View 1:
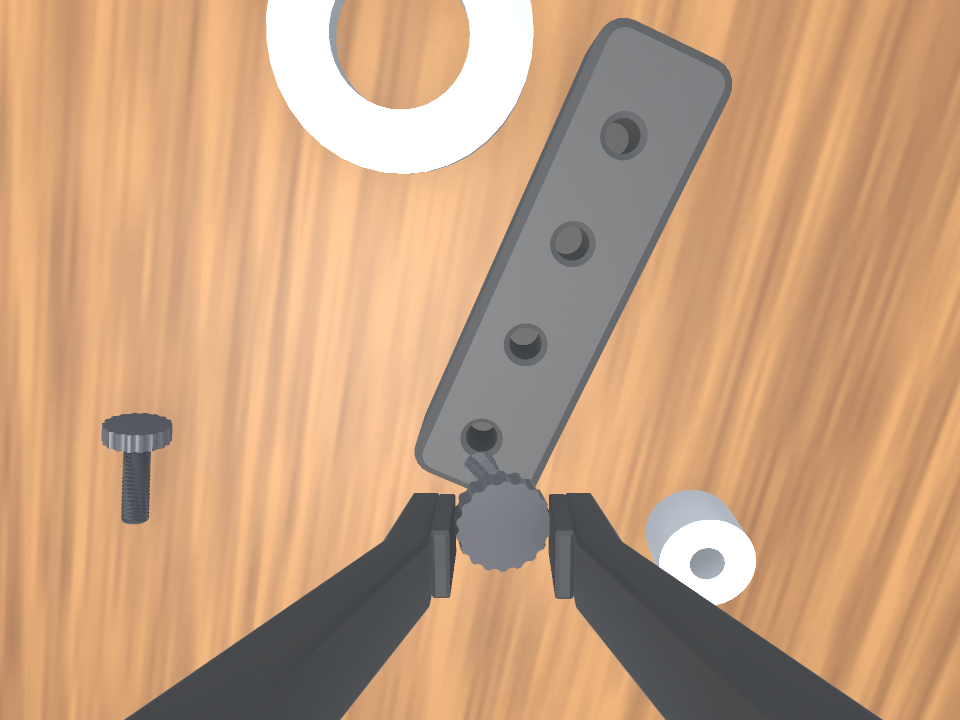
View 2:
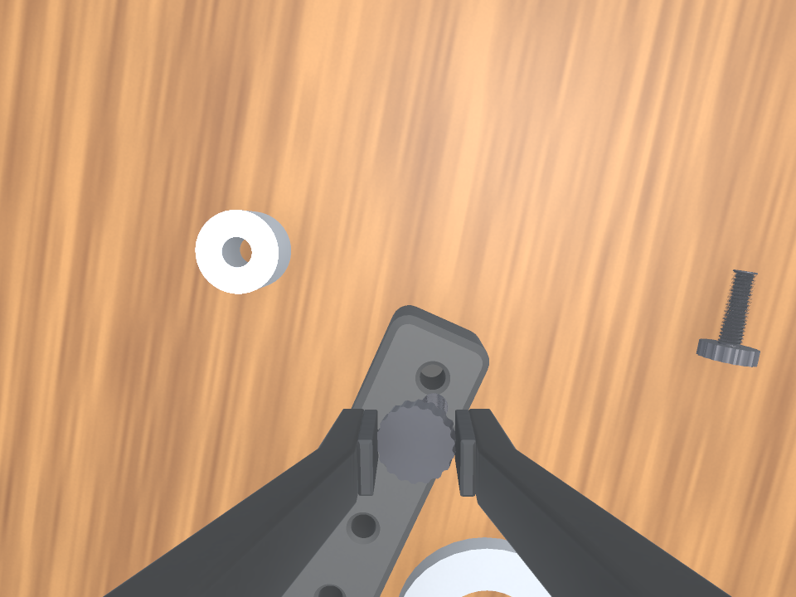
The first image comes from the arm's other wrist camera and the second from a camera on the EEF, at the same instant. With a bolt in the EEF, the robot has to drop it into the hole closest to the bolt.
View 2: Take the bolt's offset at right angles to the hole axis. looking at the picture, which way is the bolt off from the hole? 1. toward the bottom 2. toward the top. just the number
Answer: 1
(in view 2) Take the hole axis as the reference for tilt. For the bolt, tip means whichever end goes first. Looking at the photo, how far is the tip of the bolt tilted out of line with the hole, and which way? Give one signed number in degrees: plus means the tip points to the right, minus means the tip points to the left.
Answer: 10°
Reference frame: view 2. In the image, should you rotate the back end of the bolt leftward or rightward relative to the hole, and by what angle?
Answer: Rightward, 10°
